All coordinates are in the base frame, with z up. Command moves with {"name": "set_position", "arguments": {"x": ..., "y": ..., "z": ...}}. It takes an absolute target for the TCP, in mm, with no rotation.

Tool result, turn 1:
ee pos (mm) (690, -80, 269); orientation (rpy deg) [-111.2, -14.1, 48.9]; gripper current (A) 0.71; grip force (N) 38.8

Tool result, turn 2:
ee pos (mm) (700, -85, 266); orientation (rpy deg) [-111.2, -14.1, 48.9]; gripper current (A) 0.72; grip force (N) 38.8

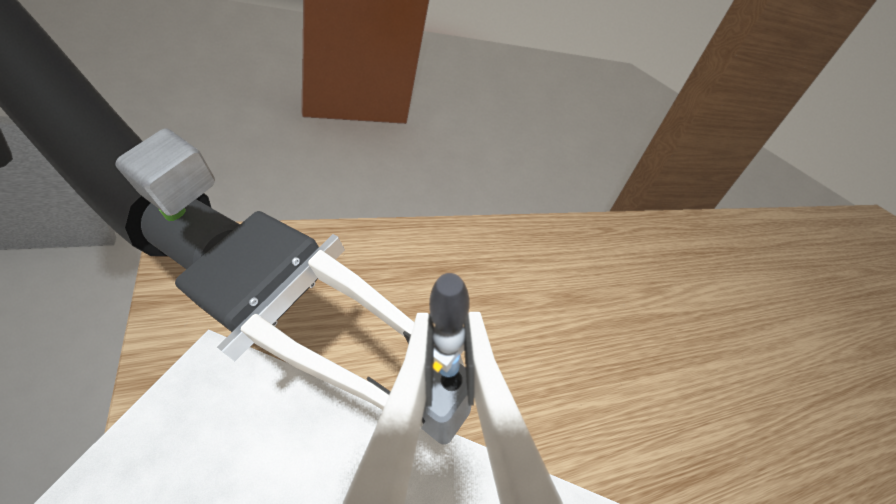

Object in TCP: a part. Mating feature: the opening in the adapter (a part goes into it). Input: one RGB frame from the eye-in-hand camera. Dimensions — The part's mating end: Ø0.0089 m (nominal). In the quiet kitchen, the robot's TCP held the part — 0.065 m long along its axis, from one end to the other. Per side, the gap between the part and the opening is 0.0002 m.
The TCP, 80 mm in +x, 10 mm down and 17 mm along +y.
{"name": "set_position", "arguments": {"x": 780, "y": -68, "z": 256}}
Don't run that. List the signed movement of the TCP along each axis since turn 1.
(10, -5, -3)
